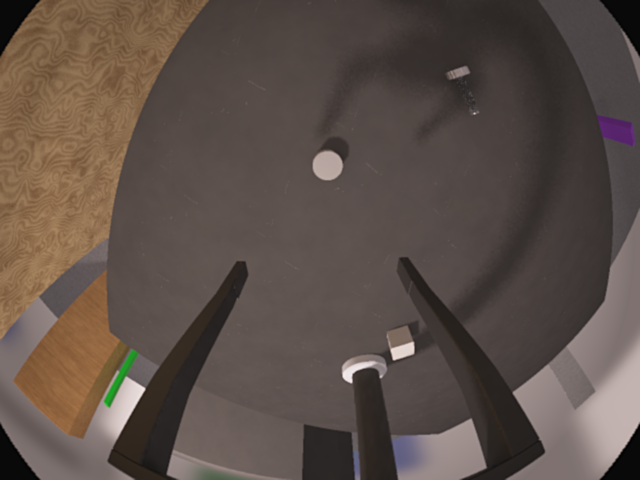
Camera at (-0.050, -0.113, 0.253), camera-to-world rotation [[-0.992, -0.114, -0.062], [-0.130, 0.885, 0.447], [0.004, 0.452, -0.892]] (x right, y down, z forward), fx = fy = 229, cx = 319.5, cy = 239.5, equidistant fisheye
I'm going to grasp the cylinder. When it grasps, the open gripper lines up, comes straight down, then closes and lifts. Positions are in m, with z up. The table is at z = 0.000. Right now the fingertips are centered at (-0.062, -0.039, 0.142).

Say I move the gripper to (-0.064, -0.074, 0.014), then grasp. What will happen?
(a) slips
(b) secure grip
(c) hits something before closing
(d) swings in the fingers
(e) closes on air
b

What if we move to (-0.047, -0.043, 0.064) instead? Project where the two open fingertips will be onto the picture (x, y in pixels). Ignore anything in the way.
(255, 214) and (357, 211)

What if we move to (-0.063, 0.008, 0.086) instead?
(266, 276) and (366, 274)

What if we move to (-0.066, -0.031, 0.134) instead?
(257, 272) and (397, 269)

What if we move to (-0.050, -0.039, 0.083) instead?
(252, 226) and (362, 223)

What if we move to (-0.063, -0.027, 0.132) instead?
(253, 274) and (389, 271)

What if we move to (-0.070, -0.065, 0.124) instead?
(268, 218) and (412, 215)

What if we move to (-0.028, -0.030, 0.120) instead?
(211, 255) and (337, 253)

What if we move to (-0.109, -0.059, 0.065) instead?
(325, 204) and (423, 204)
